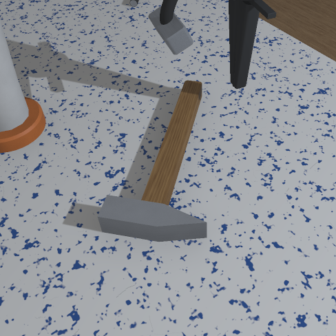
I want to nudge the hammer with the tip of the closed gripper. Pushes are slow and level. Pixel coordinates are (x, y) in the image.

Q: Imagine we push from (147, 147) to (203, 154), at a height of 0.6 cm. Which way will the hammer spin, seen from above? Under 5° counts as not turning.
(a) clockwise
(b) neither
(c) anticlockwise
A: a
